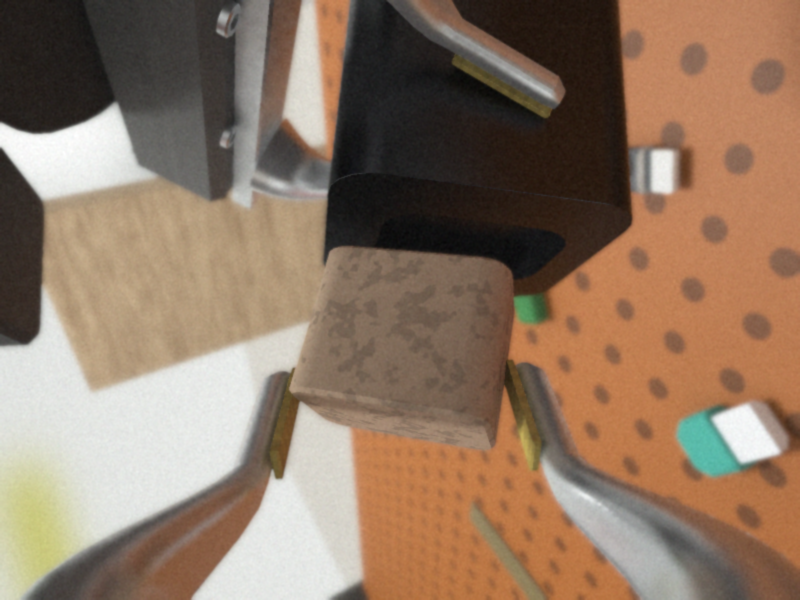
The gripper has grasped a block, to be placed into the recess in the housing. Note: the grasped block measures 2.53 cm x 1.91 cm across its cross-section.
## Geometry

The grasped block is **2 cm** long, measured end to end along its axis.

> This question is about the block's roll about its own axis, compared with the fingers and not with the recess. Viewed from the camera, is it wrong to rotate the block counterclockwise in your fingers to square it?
Yes

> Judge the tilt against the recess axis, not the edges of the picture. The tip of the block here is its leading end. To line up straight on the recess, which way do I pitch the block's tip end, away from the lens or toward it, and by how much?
Toward the lens, 6°

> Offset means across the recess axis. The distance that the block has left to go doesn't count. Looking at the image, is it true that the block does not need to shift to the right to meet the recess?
No

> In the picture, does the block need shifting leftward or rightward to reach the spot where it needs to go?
It needs shifting rightward.

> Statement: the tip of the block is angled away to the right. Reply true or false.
true

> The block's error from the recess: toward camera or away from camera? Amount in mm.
Toward camera, 18.9 mm.

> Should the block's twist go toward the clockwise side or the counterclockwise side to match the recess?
clockwise

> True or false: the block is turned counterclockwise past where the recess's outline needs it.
True

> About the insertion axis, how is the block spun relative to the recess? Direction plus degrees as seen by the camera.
CCW 22°
